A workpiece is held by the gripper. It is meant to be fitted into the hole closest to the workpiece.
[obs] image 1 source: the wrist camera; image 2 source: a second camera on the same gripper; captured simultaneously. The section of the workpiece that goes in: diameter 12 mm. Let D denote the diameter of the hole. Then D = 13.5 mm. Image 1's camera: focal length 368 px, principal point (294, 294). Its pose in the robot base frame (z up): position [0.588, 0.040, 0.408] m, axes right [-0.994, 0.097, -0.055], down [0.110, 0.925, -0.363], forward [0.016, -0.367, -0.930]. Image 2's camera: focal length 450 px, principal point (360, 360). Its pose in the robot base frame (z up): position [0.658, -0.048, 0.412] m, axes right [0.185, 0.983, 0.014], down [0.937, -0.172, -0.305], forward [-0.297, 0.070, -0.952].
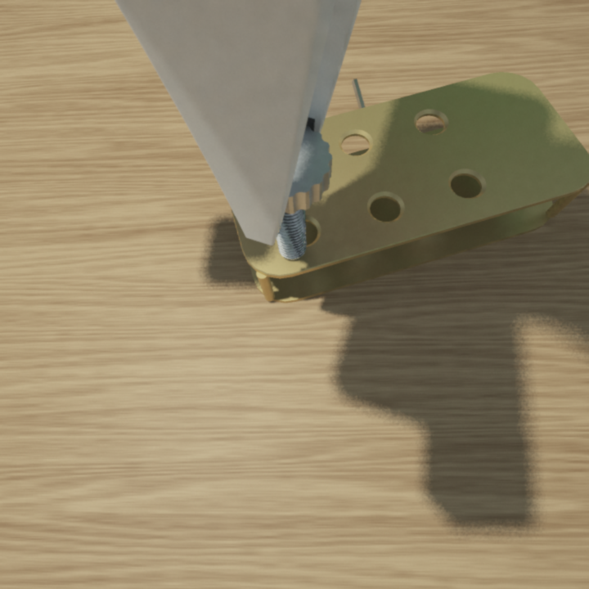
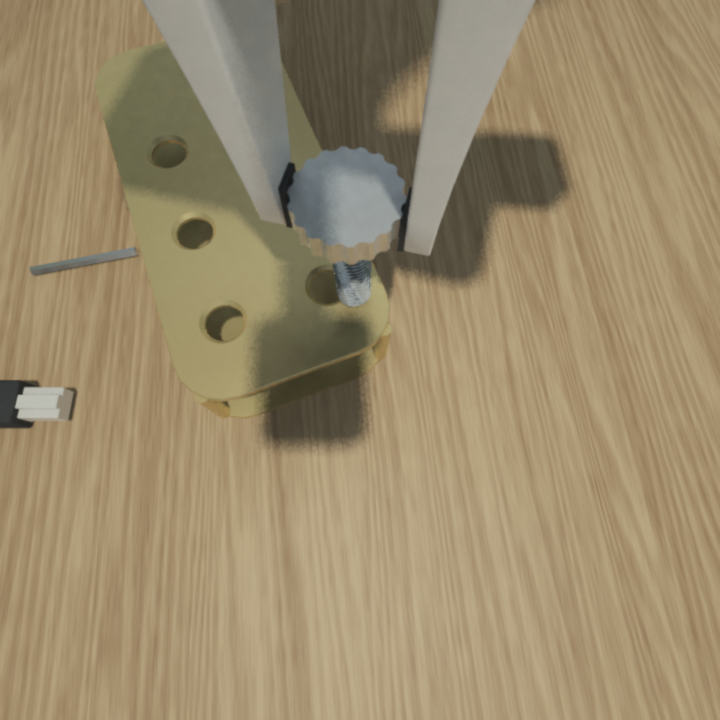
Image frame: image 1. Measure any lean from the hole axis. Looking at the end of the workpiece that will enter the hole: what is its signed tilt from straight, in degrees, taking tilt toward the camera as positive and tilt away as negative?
2°
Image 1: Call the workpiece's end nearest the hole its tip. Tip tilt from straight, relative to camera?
2° toward the camera.
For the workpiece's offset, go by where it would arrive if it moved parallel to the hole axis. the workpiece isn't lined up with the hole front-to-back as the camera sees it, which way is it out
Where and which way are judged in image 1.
forward, toward the camera
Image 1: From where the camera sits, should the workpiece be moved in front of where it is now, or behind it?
behind
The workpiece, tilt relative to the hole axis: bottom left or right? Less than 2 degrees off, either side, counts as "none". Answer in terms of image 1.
none
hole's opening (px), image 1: (302, 230)
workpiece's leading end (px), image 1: (292, 248)
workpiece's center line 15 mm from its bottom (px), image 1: (290, 227)
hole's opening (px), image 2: (327, 284)
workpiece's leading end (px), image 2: (354, 291)
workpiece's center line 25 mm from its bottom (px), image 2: (351, 253)
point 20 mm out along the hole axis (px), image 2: (324, 254)
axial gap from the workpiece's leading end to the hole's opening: 0.13 cm
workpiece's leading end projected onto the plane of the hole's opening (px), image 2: (354, 293)
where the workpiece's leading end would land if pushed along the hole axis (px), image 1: (292, 249)
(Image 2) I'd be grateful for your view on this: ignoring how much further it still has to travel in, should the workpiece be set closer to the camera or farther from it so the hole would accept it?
farther
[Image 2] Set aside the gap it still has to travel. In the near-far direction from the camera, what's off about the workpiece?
It's too near the camera.
